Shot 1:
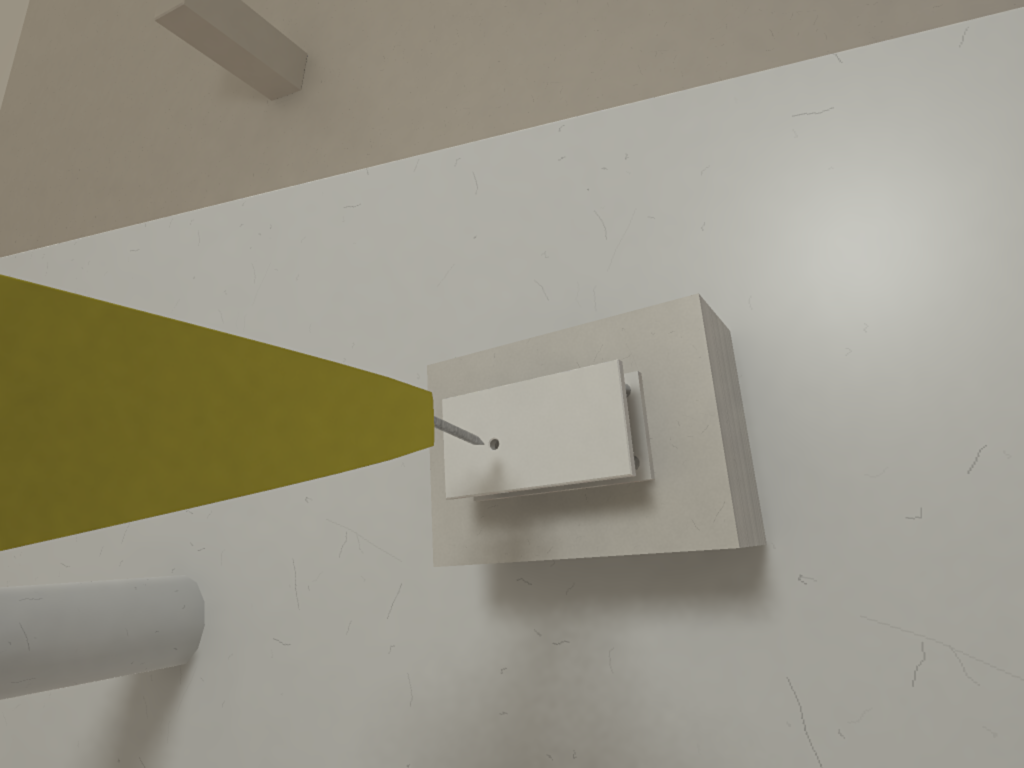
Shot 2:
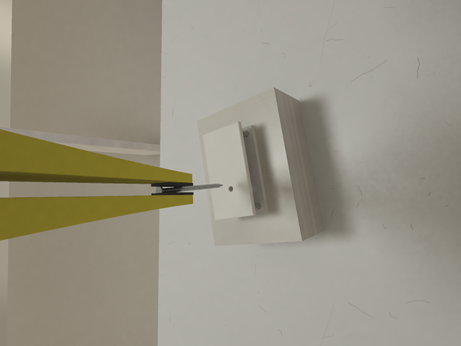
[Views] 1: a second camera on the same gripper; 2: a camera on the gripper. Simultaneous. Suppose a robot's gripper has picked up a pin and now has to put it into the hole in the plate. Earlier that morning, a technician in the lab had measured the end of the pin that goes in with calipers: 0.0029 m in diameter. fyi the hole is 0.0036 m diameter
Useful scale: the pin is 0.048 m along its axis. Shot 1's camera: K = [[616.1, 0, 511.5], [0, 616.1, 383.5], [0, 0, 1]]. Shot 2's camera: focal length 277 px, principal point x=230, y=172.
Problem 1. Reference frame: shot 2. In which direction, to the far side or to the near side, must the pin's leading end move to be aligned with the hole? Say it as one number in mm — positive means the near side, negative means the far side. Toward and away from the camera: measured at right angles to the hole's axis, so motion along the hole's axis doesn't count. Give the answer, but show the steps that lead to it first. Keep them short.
Shot 2: leading end at x=223, y=185, hole at x=230, y=188
Shot 1: leading end at x=484, y=444, hole at x=493, y=444
Let g be the gap along the axis, d the offset away from shot 2's camera, and s the offset downward in shot 2
s ≈ -2.8 mm
In shot 2 it looks 5.0 mm out along the axis: 0.61 g + 0.8 d + 0.01 s = 5.0
In shot 1 it looks 0.6 mm across the axis (down is positive): -0.98 d + 0.18 s = 0.6
Solving: g = 9.7 mm, d = -1.1 mm
=> -1.1
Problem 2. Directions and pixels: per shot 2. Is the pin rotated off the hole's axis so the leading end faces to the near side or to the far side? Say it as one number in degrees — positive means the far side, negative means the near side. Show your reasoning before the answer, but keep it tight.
If it were straight, the pin would be seen about 39° from end-on
It's seen about 47° from end-on
Its tail end leans 47 - 39 = 8° to the far side, so its leading end points to the near side
=> -8
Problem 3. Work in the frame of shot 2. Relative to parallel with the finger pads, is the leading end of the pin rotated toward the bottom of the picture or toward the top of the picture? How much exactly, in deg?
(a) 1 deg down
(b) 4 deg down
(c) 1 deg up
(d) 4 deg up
d
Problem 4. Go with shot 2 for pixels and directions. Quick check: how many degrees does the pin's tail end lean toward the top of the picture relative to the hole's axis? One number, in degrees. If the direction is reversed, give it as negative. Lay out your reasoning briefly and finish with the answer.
Leading end at x=223, y=185
30 mm back along its center line: x=186, y=188
If it were straight, that would be at x=191, y=186
The difference has a component of 1.9 px toward the bottom of the picture
At about 1.69 px/mm, that's 1.9 / 1.69 = 1.1 mm
Its tail end leans asin(1.1 / 30) = 2° that way, so its leading end points toward the top of the picture
=> -2
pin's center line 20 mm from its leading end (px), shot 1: x=443, y=425
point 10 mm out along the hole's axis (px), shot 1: x=476, y=440
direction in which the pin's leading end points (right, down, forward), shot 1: [0.54, 0.34, 0.77]
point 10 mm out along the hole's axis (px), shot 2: x=221, y=189
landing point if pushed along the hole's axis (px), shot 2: x=231, y=184
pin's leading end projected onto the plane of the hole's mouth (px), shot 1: x=501, y=447
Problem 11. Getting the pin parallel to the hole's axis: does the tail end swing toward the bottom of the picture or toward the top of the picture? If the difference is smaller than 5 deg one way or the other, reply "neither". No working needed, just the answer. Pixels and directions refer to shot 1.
down
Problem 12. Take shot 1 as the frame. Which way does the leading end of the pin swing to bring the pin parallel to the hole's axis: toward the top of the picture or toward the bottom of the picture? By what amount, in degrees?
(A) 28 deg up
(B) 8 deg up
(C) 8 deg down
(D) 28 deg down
B
